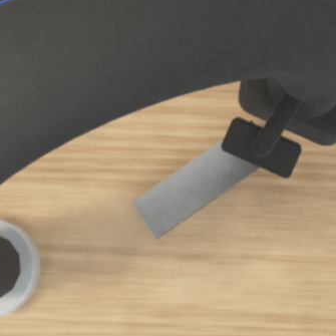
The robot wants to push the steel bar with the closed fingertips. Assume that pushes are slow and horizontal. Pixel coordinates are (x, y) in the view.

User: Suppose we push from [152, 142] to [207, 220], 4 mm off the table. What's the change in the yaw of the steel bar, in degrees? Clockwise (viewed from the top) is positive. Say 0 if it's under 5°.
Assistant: -48
